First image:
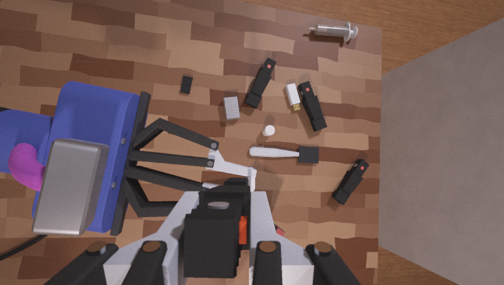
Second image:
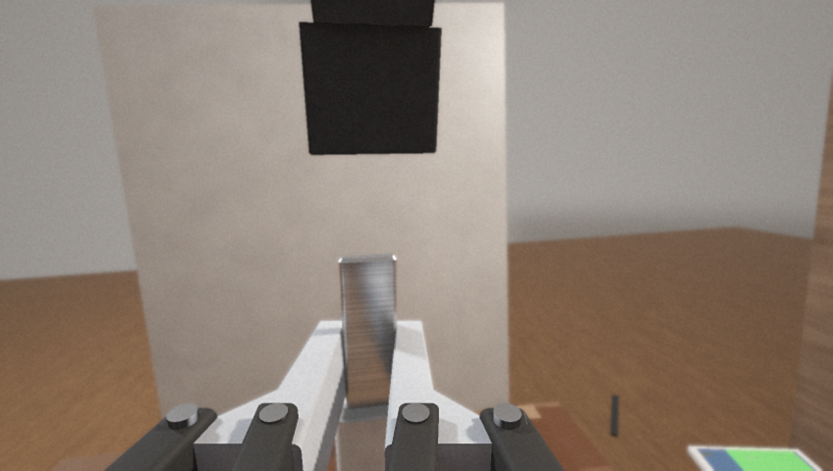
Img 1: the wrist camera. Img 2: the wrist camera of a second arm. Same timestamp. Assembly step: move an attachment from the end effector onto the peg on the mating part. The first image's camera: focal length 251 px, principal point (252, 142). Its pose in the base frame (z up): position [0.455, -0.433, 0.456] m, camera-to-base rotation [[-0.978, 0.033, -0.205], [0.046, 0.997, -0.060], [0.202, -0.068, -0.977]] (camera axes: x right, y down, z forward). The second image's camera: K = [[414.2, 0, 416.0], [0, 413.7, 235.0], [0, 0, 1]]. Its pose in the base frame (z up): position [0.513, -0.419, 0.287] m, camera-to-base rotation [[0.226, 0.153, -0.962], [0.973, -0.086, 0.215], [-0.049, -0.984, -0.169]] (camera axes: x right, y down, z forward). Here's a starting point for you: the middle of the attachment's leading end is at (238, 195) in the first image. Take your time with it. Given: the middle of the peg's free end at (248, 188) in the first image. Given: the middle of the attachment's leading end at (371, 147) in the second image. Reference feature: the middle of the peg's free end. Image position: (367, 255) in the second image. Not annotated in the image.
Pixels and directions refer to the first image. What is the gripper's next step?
Swing the attachment's tail end 2 degrees right, pivoting on its leading end. Move the attachment 6.5 mm right and 0.9 mm toward the top of the picture. Then slide it straight on.
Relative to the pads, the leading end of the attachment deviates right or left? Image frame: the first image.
right
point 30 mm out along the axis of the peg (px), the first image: (248, 195)
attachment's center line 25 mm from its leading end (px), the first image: (234, 203)
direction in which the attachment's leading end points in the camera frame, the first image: [0.04, 0.04, 1.00]
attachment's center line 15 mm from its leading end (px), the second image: (370, 64)
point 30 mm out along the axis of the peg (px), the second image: (364, 122)
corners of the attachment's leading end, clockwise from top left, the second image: (311, 142), (423, 141), (437, 153), (308, 155)
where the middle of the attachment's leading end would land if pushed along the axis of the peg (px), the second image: (374, 267)
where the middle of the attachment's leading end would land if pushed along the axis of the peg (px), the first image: (240, 189)
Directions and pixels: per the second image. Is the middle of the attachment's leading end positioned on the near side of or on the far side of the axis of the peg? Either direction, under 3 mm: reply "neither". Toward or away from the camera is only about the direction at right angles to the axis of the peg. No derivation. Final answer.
near side
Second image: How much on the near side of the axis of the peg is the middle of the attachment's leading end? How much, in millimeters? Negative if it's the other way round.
6.4
